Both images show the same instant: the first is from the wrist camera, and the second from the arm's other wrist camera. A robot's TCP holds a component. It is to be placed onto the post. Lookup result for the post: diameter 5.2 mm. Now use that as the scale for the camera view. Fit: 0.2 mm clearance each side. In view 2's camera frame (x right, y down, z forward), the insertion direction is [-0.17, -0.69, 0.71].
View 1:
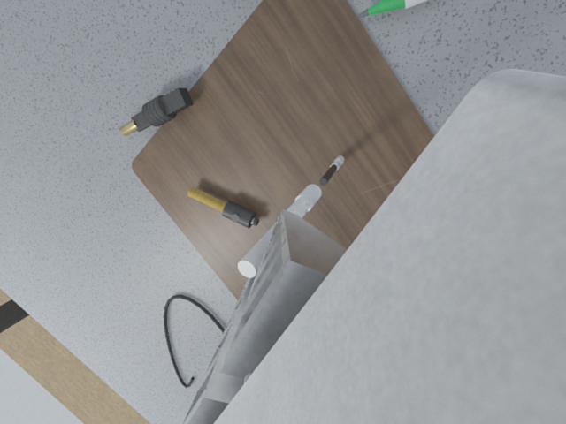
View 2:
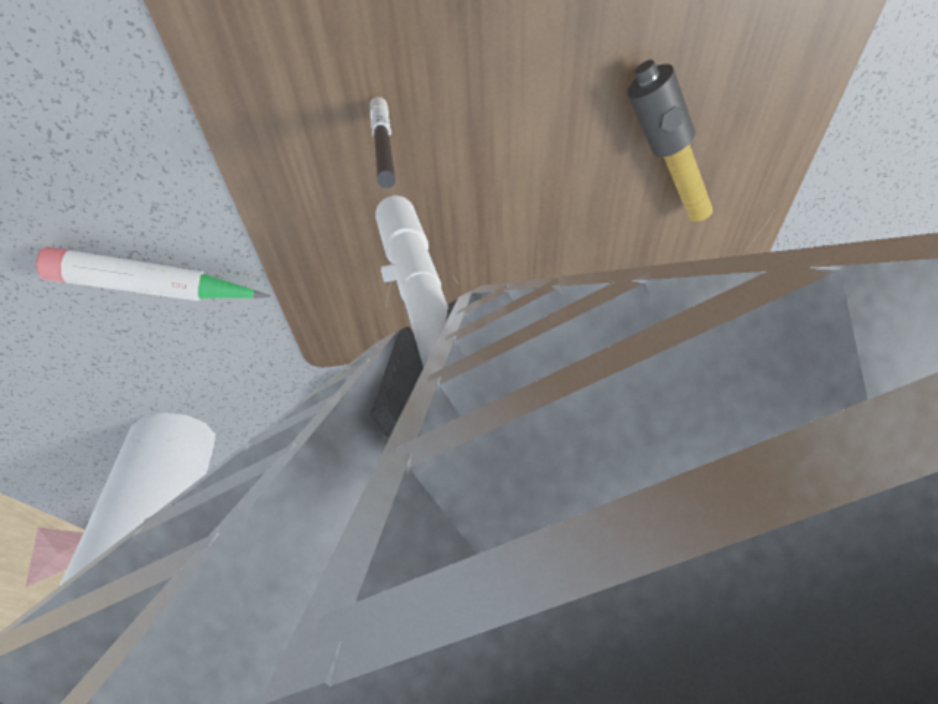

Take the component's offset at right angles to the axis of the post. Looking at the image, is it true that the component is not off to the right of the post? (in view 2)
No
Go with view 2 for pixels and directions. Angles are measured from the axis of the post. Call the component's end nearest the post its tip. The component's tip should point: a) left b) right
b
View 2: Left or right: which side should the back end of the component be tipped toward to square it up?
Left
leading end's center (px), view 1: (313, 191)
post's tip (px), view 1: (323, 182)
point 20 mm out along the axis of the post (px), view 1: (315, 191)
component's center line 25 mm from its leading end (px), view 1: (298, 209)
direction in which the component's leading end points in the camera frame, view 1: [0.41, -0.43, 0.81]
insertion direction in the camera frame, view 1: [0.34, -0.38, 0.86]
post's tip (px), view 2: (386, 179)
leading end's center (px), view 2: (395, 214)
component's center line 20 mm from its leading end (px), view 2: (408, 254)
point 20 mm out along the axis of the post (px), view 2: (390, 213)
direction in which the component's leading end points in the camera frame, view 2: [-0.27, -0.66, 0.70]
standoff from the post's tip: 19.7 mm
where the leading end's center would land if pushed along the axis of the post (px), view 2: (391, 181)
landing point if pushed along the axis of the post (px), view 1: (321, 182)
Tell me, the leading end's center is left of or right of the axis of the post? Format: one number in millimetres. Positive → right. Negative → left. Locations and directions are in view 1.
-1.3
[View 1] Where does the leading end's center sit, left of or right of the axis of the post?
left
